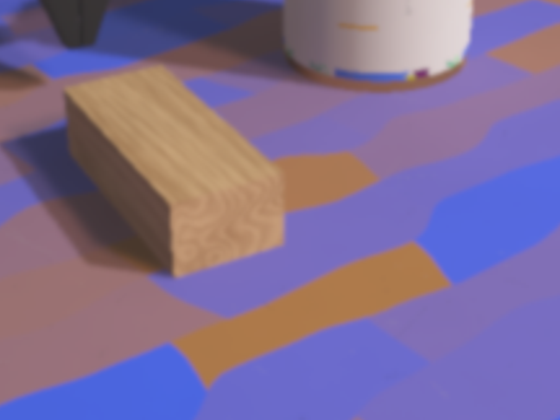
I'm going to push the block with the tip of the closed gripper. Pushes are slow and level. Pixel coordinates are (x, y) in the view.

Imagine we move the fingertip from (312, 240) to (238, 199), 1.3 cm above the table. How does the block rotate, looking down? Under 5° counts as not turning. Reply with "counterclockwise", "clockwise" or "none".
none
